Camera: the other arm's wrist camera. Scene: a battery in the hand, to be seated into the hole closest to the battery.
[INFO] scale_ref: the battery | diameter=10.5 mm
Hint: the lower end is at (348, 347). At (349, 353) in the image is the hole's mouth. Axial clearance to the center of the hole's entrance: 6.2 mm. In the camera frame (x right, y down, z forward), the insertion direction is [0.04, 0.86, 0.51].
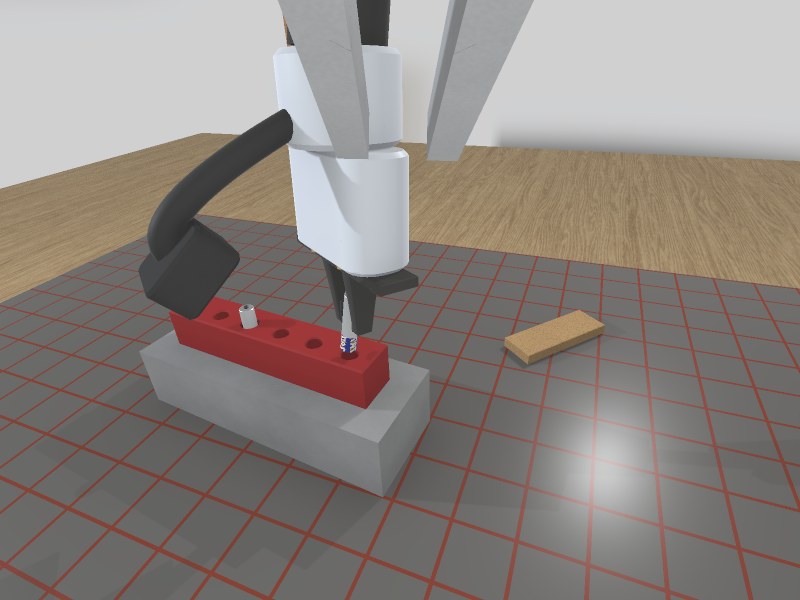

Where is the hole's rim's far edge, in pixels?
(349, 348)
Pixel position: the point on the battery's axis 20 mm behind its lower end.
(350, 324)
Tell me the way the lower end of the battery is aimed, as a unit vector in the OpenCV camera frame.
[-0.13, 0.78, 0.61]
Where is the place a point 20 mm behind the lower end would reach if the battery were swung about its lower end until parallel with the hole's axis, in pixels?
(345, 321)
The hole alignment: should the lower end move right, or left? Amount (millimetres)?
0 mm
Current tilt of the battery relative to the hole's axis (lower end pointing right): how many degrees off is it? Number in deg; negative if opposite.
-8
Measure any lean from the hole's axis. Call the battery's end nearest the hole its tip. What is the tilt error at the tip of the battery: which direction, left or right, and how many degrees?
Left, 8°
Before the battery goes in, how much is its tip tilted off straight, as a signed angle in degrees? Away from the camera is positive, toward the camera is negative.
+9°
